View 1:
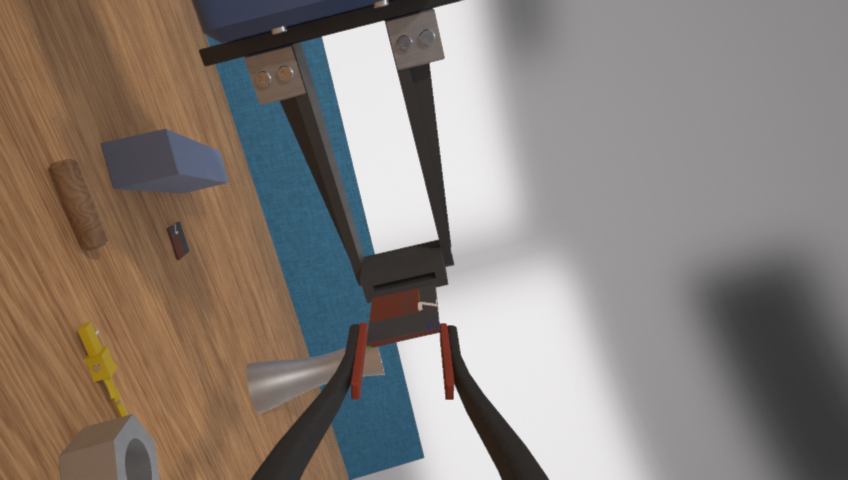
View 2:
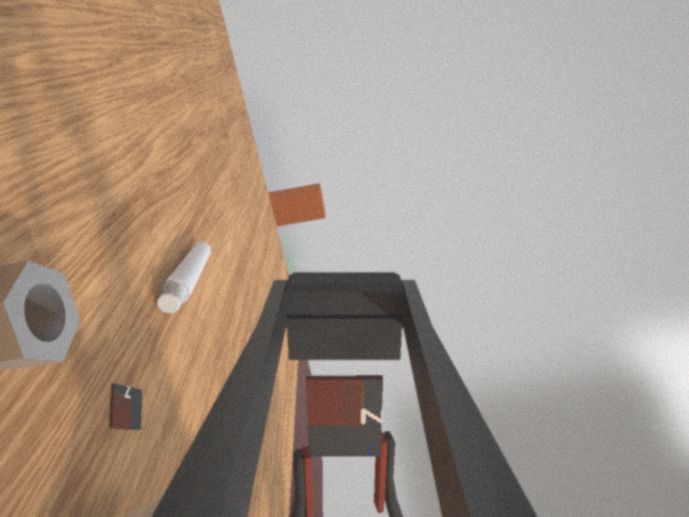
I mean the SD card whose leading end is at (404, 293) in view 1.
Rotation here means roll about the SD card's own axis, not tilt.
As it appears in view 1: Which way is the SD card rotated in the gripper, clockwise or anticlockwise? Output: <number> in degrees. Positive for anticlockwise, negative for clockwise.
15
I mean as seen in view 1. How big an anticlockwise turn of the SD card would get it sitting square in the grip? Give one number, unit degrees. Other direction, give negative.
-15
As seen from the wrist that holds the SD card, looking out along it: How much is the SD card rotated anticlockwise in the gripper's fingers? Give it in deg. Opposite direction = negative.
15
